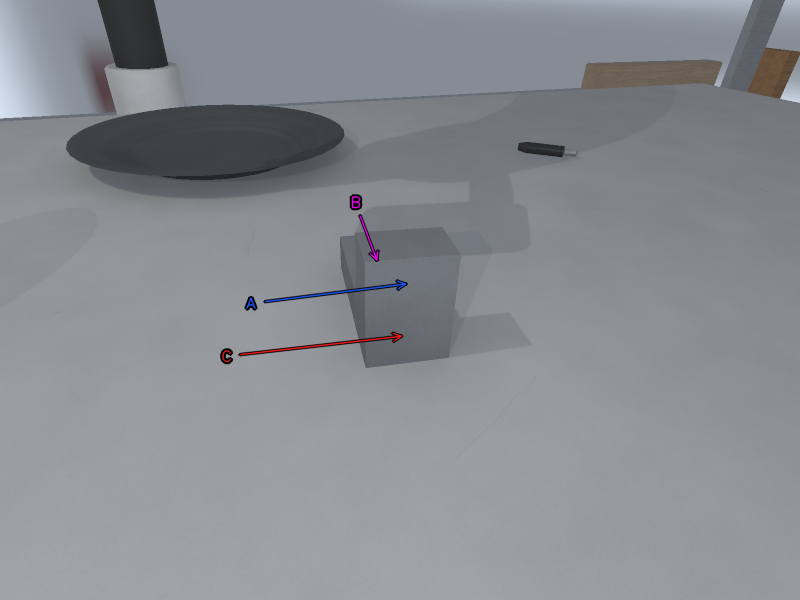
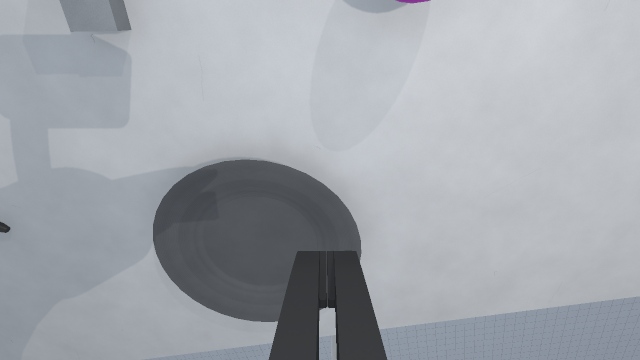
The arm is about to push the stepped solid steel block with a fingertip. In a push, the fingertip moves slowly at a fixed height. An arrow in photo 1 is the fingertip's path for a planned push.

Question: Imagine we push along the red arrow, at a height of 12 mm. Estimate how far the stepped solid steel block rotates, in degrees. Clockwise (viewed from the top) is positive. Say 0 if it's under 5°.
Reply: -29
